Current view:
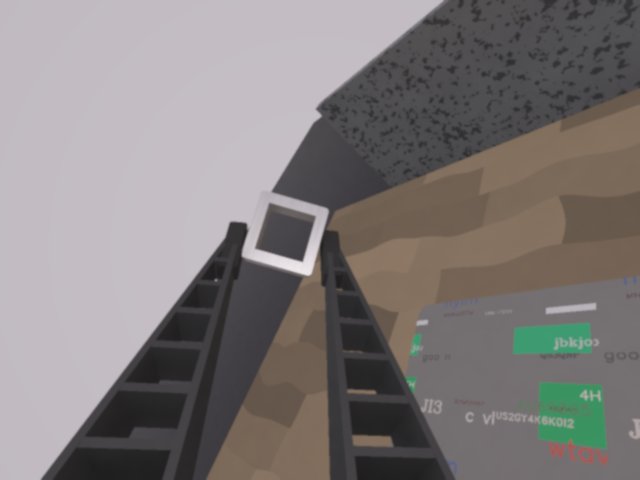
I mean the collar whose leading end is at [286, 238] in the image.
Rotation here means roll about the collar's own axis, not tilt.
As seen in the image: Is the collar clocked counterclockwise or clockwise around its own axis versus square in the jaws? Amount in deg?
11° clockwise
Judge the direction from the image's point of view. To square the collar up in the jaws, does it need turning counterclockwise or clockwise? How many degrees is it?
11° counterclockwise
